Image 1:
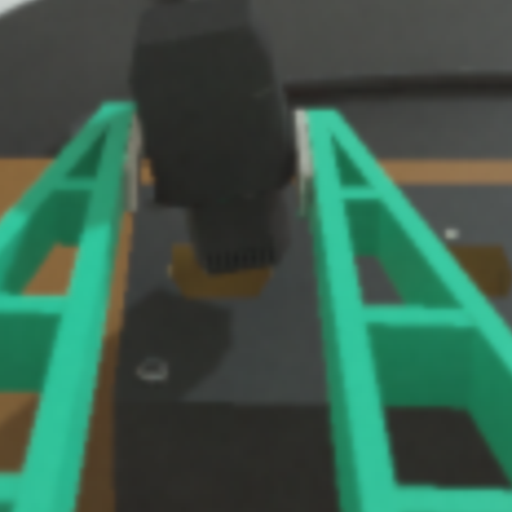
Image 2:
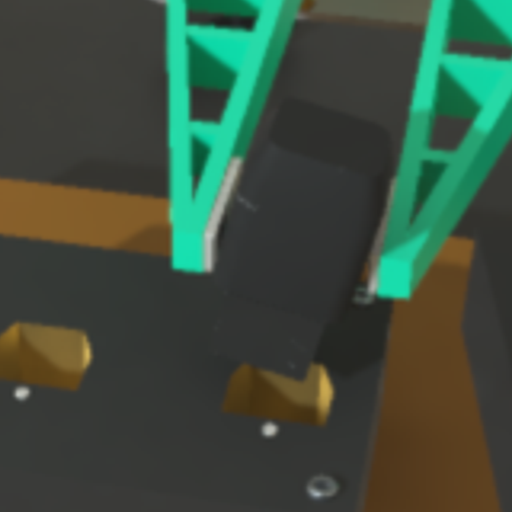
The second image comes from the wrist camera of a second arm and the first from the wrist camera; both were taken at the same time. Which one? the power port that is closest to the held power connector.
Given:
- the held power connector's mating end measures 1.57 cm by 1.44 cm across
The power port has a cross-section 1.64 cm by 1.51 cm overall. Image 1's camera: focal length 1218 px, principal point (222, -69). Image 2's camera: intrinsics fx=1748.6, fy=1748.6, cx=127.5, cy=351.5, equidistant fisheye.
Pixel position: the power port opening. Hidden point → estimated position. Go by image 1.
(220, 269)
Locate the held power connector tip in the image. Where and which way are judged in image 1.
(243, 246)
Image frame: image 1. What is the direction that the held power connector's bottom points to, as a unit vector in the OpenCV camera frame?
[0.19, 0.93, 0.30]
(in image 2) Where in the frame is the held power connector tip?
(264, 340)
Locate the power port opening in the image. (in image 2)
(280, 389)
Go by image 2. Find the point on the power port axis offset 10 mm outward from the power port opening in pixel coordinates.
(283, 339)
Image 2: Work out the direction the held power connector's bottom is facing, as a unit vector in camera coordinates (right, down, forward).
[-0.20, 0.74, 0.65]
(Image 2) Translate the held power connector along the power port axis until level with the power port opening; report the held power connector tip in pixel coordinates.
(261, 373)
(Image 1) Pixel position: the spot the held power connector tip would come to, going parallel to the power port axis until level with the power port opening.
(242, 281)
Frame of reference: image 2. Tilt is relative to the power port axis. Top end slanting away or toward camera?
toward
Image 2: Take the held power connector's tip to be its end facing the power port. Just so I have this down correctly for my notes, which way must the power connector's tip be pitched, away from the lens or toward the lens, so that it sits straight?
Toward
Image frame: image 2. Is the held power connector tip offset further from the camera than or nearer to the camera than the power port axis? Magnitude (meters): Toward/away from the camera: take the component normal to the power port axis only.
0.004 m further
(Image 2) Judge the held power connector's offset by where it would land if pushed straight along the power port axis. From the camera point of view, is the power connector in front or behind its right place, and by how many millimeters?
Behind, 4 mm
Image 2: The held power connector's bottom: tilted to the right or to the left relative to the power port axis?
left
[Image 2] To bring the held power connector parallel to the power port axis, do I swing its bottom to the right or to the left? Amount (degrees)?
11.4 deg right
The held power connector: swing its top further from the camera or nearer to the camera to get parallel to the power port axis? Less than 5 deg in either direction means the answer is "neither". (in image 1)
neither
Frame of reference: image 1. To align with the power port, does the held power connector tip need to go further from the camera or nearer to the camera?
further
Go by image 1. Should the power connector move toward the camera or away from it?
away
